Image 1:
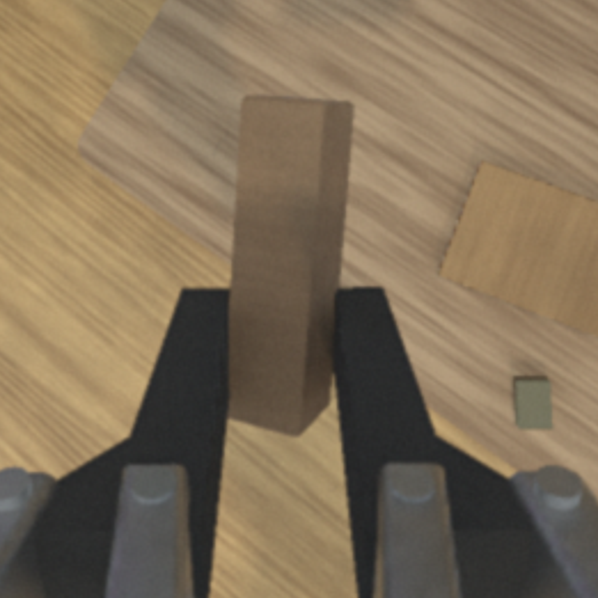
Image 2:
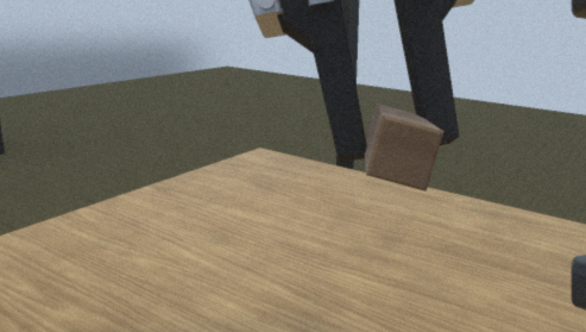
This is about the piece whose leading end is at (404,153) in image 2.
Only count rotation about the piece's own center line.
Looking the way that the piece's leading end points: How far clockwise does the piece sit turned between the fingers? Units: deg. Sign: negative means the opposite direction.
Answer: -25
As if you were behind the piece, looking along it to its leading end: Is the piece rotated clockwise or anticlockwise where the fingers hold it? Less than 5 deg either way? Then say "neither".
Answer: anticlockwise
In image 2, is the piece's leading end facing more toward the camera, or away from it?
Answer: toward
